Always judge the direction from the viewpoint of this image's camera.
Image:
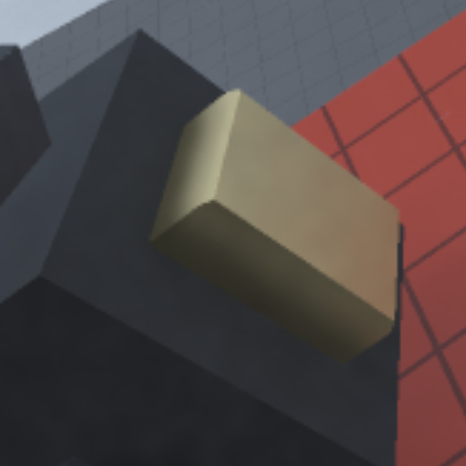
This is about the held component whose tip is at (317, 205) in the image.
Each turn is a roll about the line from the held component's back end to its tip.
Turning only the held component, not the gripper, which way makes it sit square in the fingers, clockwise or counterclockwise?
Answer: Counterclockwise
